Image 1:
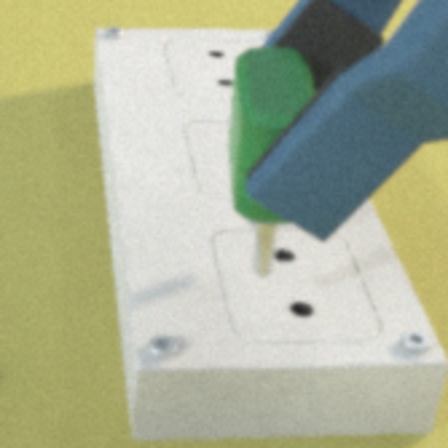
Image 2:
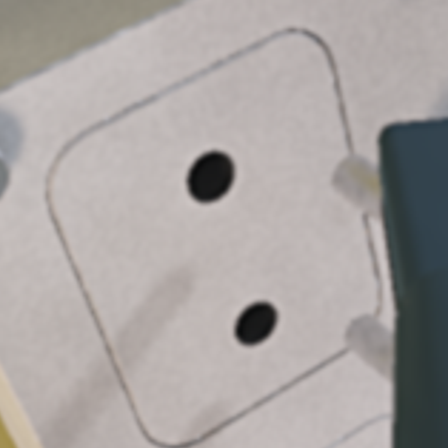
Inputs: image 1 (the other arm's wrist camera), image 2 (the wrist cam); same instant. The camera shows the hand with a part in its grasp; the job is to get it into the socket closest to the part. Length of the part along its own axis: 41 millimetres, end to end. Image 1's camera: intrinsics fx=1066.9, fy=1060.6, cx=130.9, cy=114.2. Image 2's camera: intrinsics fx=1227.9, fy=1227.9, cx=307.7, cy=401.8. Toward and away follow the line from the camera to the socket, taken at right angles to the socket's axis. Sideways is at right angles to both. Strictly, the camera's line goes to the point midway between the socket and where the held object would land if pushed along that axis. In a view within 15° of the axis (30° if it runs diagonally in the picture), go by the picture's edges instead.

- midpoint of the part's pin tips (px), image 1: [258, 247]
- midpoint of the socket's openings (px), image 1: [292, 281]
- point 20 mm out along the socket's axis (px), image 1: [303, 207]
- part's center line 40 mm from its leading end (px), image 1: [276, 81]
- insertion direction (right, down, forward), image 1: [-0.05, 0.87, 0.49]
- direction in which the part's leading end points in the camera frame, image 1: [-0.03, 0.89, 0.45]
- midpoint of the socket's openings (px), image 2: [234, 254]
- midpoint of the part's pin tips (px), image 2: [352, 255]
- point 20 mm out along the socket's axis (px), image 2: [343, 341]
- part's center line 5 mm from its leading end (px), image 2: [382, 277]
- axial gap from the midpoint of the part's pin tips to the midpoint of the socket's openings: 9 mm
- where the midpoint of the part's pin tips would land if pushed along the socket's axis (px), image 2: [302, 220]
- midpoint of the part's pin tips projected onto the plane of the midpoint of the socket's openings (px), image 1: [254, 280]

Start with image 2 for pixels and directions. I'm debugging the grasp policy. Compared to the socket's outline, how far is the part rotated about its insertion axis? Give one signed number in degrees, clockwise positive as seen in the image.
6.9°

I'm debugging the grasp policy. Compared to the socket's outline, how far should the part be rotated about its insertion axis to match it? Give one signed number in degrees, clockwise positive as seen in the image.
-6.9°

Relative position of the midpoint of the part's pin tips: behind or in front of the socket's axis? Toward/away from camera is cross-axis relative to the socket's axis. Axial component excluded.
behind

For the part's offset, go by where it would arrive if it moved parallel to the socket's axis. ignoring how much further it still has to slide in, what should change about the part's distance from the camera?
make it closer

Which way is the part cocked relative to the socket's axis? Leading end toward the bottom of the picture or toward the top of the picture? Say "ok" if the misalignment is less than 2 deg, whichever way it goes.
ok

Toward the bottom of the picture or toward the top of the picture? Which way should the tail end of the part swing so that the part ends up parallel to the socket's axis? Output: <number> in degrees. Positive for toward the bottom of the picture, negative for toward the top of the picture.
-0.7

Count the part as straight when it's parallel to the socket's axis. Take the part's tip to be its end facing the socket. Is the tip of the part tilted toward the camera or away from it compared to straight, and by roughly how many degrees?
Toward the camera, 2.6°

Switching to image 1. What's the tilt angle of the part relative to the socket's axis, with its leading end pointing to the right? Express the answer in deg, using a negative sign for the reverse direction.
1.4

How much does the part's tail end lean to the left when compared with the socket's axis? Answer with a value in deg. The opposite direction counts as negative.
1.4
